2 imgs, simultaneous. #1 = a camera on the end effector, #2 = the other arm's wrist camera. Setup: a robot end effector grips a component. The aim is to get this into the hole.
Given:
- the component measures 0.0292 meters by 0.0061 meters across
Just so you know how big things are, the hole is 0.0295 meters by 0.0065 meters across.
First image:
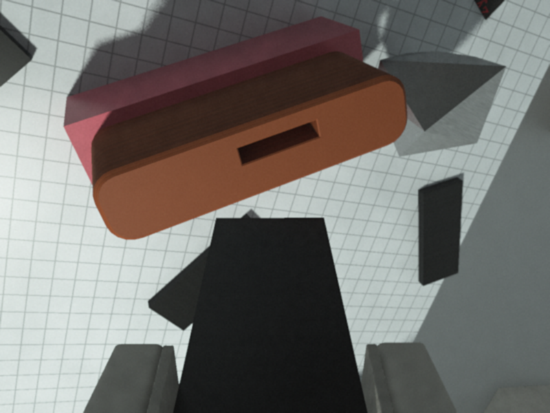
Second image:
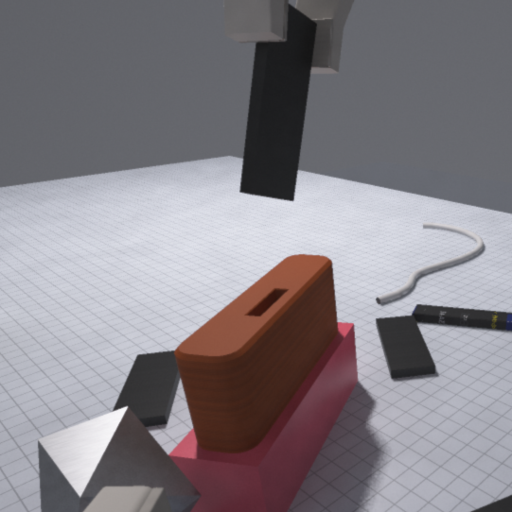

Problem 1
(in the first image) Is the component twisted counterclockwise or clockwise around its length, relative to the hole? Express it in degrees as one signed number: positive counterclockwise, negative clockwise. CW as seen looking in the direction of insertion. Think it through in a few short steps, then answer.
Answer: Across its leading end, its midline runs from (216, 227) to (323, 227)
Matched to the hole, that would run from (218, 239) to (322, 215)
So it's rolled about 14° clockwise
Final answer: -14
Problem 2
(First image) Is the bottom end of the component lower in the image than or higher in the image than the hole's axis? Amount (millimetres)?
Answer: 6.6 mm lower
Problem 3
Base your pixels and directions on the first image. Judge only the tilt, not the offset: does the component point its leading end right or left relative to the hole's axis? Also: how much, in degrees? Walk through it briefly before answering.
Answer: Leading end at (270, 227)
50 mm back along its center line: (270, 356)
If it were straight, that would be at (353, 358)
The difference has a component of 80.9 px left
At about 5.19 px/mm, that's 80.9 / 5.19 = 15.6 mm
Its tail end leans asin(15.6 / 50) = 18° that way, so its leading end points right
Final answer: 18° right
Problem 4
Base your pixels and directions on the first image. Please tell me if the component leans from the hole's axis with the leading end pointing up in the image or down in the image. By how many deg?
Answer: 4° down
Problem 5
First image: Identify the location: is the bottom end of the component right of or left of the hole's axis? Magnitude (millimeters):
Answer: 17.6 mm left
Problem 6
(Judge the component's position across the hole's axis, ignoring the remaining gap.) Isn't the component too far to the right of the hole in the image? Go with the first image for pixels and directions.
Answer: No
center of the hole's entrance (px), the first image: (279, 142)
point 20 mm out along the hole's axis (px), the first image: (300, 164)
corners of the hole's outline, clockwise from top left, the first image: (237, 148), (316, 120), (319, 136), (242, 164)
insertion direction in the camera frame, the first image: [-0.33, -0.45, 0.83]
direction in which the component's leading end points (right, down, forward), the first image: [-0.01, -0.41, 0.91]
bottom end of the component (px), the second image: (268, 197)
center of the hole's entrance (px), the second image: (267, 301)
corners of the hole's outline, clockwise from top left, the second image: (245, 314), (275, 288), (288, 289), (259, 316)
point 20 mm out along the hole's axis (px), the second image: (261, 259)
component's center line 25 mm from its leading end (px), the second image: (275, 139)
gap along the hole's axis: 42.4 mm
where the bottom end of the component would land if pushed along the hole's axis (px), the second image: (280, 285)
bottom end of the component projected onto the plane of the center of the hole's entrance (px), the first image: (231, 166)
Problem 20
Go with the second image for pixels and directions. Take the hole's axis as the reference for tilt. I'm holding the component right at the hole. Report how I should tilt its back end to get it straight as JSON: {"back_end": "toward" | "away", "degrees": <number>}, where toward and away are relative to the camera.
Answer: {"back_end": "toward", "degrees": 12}
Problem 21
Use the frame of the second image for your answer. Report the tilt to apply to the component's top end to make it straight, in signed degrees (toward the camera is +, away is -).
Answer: +12°
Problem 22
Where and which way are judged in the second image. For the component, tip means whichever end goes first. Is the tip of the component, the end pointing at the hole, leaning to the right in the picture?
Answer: No
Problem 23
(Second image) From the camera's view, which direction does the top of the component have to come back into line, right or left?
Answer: Left
